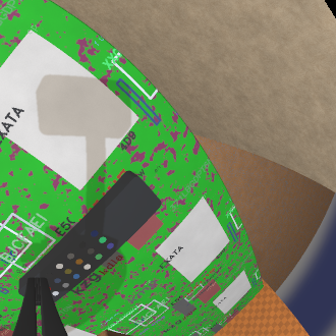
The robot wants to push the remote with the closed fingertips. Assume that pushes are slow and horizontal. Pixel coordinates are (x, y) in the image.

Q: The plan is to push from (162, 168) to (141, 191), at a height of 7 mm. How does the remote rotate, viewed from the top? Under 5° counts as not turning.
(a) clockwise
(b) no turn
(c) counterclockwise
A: b
